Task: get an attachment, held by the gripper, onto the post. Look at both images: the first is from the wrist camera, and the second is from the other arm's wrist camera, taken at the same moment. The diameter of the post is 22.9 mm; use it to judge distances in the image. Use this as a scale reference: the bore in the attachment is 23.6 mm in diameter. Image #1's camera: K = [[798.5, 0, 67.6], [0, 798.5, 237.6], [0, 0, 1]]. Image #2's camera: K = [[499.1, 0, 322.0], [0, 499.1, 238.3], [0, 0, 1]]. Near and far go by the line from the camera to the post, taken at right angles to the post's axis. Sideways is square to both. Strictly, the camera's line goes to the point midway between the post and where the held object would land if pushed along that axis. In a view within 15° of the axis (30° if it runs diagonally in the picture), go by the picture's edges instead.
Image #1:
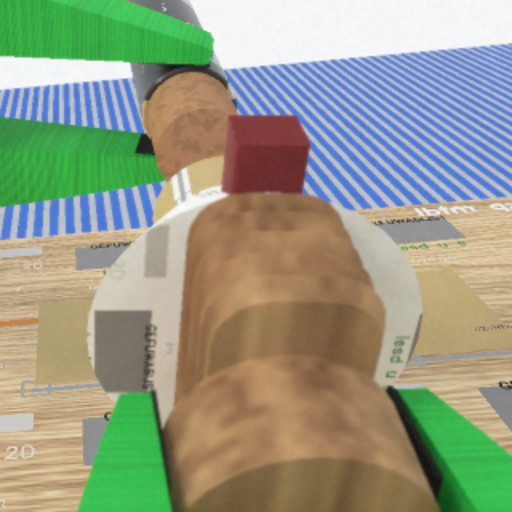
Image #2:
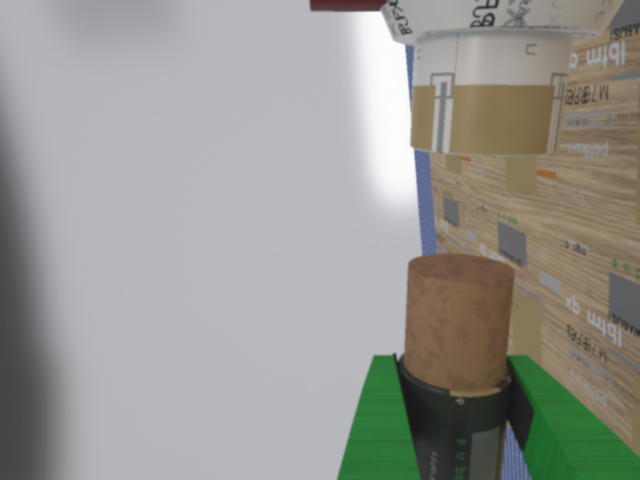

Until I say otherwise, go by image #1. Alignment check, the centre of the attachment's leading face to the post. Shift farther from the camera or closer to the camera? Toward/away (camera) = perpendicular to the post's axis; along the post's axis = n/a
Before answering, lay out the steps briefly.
Image #1: leading end at (221, 216), post at (202, 151)
Image #2: leading end at (481, 148), post at (459, 266)
Let g be the gap along the axis, d the offset away from image #1's camera, and s the offset to the right in image #1
s ≈ -0.6 mm
In image #1 it looks 14.7 mm out along the axis: 0.47 g + 0.88 d = 14.7
In image #2 it looks 25.3 mm out along the axis: 0.96 g + 0.17 d + 0.22 s = 25.3
Solving: g = 26.0 mm, d = 2.8 mm
Answer: Closer

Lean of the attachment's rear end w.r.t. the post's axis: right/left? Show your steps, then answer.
Leading end at (221, 216)
50 mm back along its center line: (260, 371)
If it were straight, that would be at (273, 370)
The difference has a component of 12.9 px left
At about 6.11 px/mm, that's 12.9 / 6.11 = 2.1 mm
Its rear end leans asin(2.1 / 50) = 2° that way, so its leading end points right
Answer: Left

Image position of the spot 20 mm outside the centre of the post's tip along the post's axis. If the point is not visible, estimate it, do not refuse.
(216, 191)

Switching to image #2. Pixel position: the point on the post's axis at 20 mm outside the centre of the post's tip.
(465, 177)

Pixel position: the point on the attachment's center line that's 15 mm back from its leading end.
(487, 73)

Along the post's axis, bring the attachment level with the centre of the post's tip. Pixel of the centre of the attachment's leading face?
(472, 266)

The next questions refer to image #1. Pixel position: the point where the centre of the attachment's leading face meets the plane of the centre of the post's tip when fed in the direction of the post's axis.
(203, 162)

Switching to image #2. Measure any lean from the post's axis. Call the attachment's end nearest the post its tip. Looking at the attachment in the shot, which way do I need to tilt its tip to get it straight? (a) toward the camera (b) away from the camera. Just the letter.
a

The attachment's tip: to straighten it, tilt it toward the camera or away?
Toward, by 2°.
